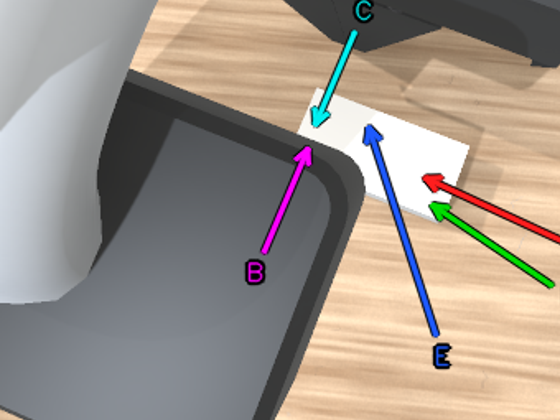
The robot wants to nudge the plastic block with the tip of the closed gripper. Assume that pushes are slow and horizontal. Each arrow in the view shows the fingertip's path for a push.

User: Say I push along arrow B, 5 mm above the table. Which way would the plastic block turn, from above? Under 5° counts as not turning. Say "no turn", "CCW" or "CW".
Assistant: CW
